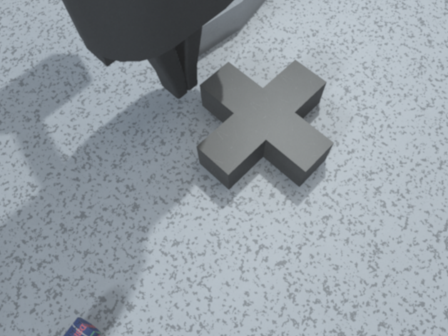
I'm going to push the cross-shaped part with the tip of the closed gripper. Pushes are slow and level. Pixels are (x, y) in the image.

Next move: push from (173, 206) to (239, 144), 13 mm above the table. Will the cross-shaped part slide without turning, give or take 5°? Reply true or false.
true
